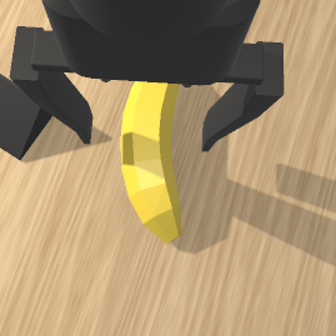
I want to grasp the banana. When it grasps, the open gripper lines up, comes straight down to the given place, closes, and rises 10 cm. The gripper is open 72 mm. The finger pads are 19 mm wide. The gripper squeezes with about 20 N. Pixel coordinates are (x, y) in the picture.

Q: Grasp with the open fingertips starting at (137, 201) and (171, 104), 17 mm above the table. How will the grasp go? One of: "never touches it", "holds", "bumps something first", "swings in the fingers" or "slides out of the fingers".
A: bumps something first
